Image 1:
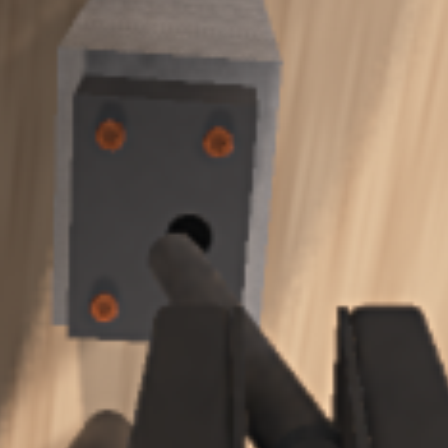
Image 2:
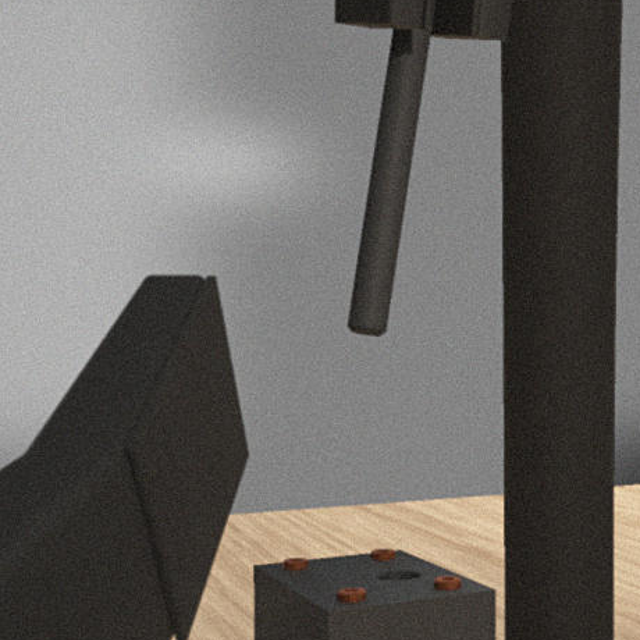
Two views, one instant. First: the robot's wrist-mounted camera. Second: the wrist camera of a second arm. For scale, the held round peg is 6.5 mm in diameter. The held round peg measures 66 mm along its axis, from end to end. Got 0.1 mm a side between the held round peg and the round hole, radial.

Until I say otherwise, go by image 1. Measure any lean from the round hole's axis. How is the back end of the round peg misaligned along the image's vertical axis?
Tilted up
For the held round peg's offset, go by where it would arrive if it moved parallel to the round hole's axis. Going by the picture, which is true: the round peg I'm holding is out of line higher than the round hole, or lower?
higher
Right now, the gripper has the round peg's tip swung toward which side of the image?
Left
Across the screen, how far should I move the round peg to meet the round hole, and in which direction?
1 mm to the right
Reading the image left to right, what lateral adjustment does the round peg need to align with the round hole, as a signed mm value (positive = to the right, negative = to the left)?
+1 mm
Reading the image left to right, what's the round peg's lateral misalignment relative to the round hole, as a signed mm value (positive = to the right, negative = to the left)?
-1 mm
